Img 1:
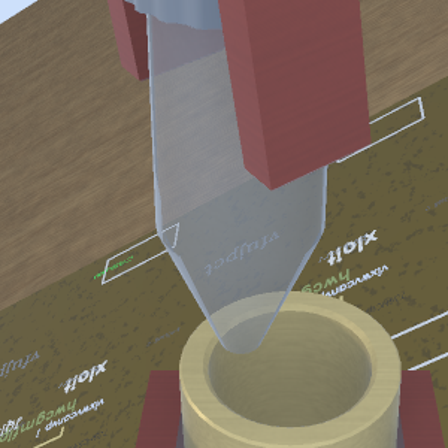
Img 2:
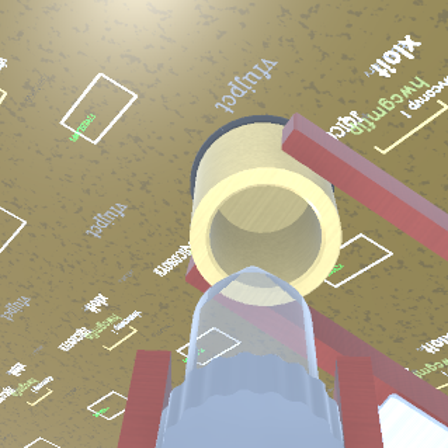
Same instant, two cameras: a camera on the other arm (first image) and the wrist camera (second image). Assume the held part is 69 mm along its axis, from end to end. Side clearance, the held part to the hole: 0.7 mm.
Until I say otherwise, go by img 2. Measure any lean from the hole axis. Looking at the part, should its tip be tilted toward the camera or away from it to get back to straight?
toward
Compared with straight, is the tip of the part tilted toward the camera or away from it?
The tip is tilted 2° away from the camera.
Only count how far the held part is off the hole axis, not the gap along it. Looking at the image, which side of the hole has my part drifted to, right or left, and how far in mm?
Left, 3 mm
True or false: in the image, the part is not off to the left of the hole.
False
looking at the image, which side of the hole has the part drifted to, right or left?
left
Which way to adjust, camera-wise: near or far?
Near.
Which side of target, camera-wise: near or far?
Far.
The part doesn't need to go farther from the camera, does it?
No, it doesn't.
